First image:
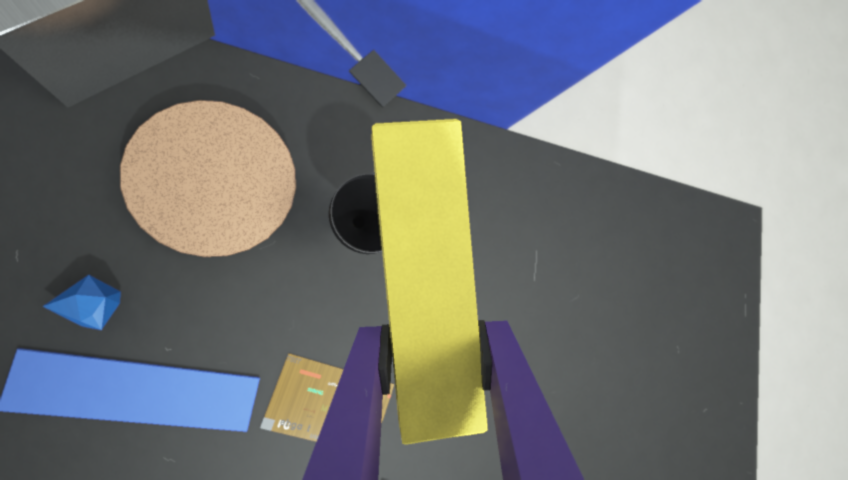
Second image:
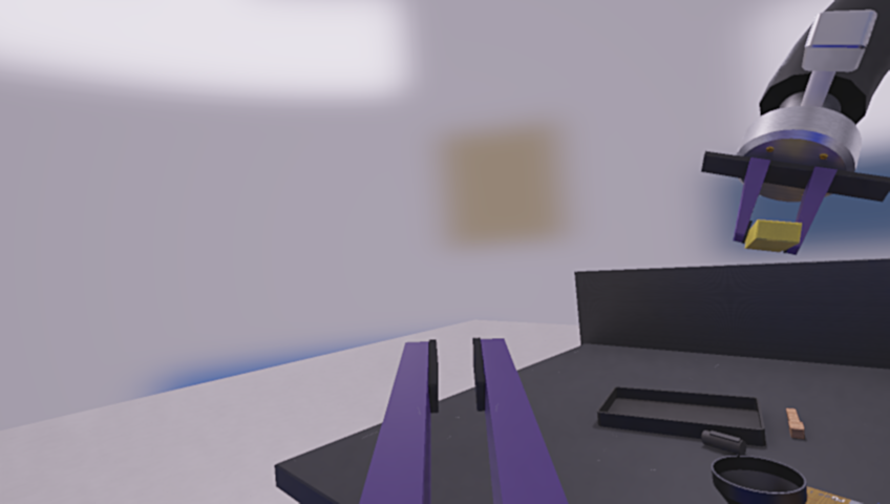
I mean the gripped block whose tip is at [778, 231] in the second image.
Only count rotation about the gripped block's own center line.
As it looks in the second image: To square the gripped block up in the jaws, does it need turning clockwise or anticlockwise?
clockwise
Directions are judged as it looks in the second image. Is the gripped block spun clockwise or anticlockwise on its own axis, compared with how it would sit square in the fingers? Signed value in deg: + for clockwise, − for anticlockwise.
-9
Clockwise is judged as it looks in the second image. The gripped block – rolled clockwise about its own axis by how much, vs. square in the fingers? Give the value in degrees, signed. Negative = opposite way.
-9
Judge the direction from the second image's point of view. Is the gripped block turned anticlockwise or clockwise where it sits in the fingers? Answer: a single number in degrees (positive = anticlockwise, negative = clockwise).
+9
